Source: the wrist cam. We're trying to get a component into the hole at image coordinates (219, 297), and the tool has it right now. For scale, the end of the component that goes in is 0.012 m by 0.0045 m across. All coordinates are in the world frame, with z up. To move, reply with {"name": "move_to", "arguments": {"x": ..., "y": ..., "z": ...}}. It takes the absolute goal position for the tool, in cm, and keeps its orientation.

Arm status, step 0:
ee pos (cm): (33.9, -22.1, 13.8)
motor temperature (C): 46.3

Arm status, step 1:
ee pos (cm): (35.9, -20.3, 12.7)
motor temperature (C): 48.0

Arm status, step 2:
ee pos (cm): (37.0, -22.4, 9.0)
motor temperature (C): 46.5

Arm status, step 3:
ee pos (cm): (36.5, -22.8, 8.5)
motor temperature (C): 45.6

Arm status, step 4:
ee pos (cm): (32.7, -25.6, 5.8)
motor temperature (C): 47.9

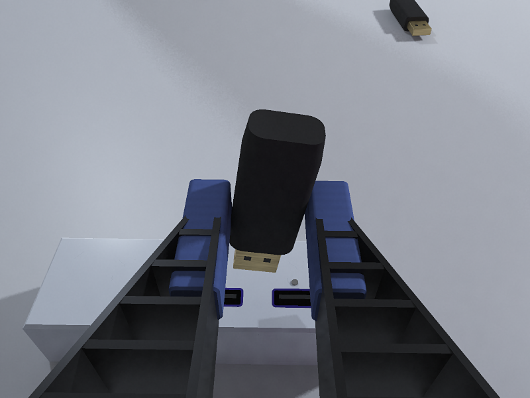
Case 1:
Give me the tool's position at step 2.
(37.0, -22.4, 9.0)
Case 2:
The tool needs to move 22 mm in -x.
{"name": "move_to", "arguments": {"x": 30.5, "y": -25.6, "z": 5.8}}
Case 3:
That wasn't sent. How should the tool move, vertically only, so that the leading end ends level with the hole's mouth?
{"name": "move_to", "arguments": {"x": 32.7, "y": -25.6, "z": 4.6}}
